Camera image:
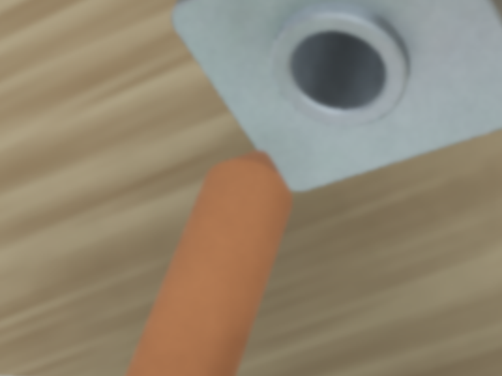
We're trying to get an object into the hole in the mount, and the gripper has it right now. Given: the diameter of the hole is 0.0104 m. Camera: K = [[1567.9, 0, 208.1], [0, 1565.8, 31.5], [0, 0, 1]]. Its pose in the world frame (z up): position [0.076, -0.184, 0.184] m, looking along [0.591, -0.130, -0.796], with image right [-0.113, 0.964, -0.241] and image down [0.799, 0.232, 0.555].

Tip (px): (260, 158)
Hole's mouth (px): (337, 73)
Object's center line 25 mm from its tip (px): (197, 331)
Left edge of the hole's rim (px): (291, 58)
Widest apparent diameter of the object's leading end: 22 px
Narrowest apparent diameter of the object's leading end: 15 px
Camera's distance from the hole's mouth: 16.8 cm
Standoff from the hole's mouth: 7.7 mm
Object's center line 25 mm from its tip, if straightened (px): (203, 323)
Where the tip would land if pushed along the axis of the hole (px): (275, 115)
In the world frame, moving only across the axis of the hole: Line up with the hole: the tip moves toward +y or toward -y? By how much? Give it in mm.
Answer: +y, 5.7 mm
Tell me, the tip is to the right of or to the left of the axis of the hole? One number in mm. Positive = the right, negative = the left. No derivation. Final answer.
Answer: -4.9
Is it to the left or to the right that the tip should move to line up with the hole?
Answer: Right
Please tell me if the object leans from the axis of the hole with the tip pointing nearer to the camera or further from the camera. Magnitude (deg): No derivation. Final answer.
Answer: Nearer, 3°
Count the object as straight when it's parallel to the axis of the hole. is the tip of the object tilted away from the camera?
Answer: no
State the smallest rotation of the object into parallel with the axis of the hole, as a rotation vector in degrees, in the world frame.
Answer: [-1, -3, 0]
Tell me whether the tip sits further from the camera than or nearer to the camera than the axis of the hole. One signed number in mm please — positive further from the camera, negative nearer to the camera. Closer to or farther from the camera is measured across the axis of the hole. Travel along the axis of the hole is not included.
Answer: 8.2
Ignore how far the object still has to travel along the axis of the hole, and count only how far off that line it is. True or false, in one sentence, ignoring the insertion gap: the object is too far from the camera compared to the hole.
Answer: True, it is too far from the camera.
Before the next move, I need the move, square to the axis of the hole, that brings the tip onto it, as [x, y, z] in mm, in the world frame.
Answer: [-7.6, 5.7, 0.0]
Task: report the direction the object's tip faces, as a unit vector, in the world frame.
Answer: [-0.05, 0.02, -1.00]
